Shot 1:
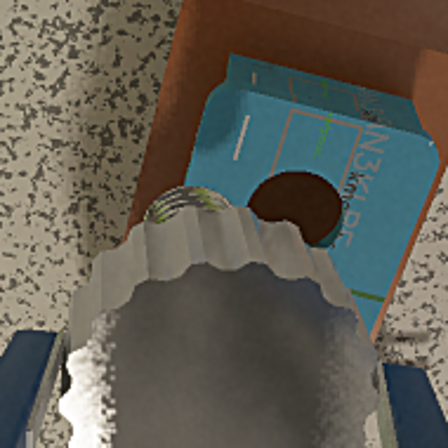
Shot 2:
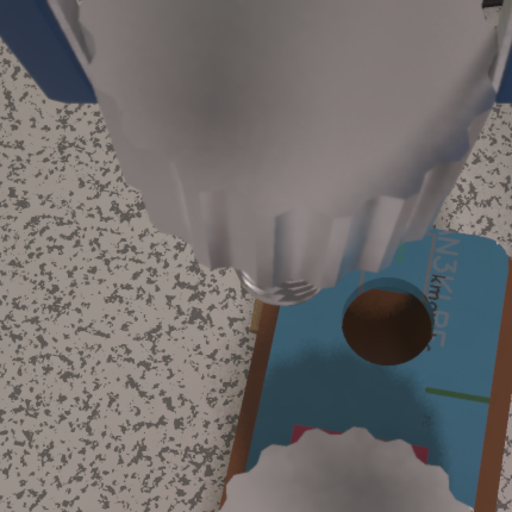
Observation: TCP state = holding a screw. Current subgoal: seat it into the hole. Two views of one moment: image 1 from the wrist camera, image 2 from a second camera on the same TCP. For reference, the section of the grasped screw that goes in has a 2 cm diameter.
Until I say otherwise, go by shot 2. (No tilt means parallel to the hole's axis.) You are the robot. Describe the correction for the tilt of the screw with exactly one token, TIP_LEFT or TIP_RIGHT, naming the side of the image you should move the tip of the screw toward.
TIP_RIGHT
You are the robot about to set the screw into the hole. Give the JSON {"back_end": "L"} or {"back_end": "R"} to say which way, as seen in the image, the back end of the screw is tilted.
{"back_end": "R"}
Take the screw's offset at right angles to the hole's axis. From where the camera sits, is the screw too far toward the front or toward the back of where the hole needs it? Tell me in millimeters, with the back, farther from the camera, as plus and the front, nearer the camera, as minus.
+6 mm
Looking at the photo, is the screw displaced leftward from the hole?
Yes
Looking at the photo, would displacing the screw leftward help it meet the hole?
No
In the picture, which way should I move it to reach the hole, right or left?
right
